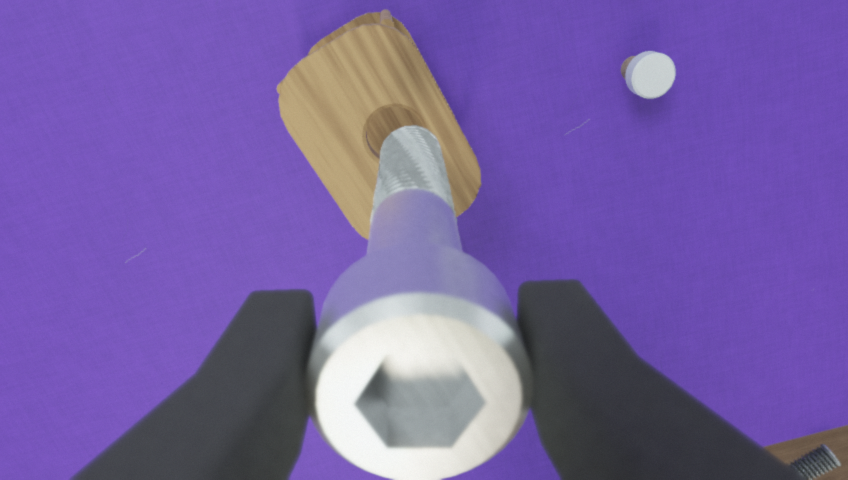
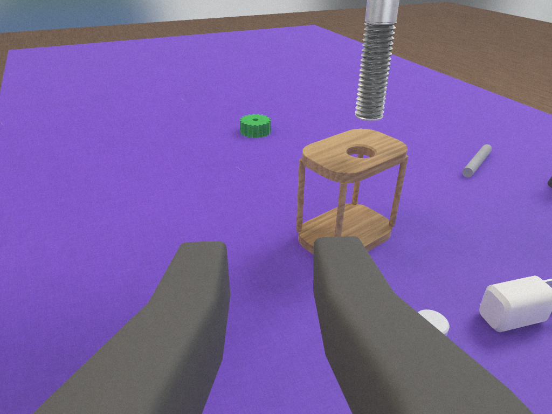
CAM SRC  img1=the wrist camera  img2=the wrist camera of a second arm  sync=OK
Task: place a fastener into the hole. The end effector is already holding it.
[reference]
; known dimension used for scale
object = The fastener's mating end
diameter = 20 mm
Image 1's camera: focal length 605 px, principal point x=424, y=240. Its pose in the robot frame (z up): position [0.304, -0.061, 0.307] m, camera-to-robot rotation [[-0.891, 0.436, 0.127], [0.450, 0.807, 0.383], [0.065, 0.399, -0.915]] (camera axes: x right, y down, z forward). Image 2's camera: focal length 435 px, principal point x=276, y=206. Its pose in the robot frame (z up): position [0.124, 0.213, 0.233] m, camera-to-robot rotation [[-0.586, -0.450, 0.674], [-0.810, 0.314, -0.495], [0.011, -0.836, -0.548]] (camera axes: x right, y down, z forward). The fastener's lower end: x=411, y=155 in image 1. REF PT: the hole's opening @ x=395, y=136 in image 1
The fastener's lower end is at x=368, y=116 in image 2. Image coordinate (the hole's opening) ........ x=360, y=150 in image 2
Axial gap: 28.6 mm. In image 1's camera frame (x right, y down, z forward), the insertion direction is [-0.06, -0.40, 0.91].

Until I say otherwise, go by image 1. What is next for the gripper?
Tilt the fastener's tail end 2° right, pivoting on its tip. Shift the fastener 5 mm left and 1 mm down in the image. Then push it straight in.
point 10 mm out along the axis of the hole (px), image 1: x=395, y=143
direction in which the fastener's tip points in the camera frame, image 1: [-0.03, -0.40, 0.92]
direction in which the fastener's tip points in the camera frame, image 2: [-0.01, 0.86, 0.52]
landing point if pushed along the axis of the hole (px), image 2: x=363, y=153
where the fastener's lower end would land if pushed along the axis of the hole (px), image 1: x=407, y=133
